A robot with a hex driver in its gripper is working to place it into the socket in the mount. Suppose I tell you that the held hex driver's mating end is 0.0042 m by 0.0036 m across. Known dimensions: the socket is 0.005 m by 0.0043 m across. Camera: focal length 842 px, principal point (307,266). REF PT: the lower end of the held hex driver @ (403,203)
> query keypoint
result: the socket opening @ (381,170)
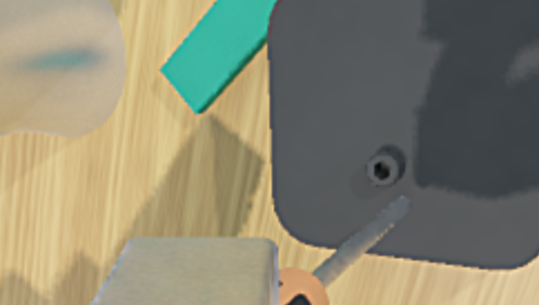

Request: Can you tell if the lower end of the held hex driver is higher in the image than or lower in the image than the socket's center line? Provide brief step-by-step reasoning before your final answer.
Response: Tip at (403,203), socket at (381,170)
Gap along the axis ≈ 6.1 mm
Pushed straight in, it lands at (412,197)
Its miss has a component of 23.3 px down in the image
Scale that way ≈ 4.01 px/mm
Offset = 23.3 / 4.01 = 5.8 mm
Final answer: lower
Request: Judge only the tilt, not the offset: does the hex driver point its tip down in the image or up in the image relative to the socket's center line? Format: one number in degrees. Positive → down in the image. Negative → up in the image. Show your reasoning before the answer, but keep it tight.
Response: Tip at (403,203)
50 mm back along its center line: (317,282)
If it were straight, that would be at (313,269)
The difference has a component of 11.9 px down in the image
At about 5.04 px/mm, that's 11.9 / 5.04 = 2.4 mm
Its back end leans asin(2.4 / 50) = 3° that way, so its tip points up in the image
Final answer: -3
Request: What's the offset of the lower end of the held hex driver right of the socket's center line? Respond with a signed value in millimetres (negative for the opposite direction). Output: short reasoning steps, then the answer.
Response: Tip at (403,203), socket at (381,170)
Gap along the axis ≈ 6.1 mm
Pushed straight in, it lands at (412,197)
Its miss has a component of 31.3 px right
Scale that way ≈ 3.92 px/mm
Offset = 31.3 / 3.92 = 8.0 mm
Final answer: 8.0
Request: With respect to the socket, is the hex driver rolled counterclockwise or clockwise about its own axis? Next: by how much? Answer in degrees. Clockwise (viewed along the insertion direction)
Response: Hard to tell from this view: somewhere between 20 degrees clockwise and 12 degrees counterclockwise. I'd look again from closer, or from another side.
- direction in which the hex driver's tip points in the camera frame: [0.42, -0.35, 0.84]
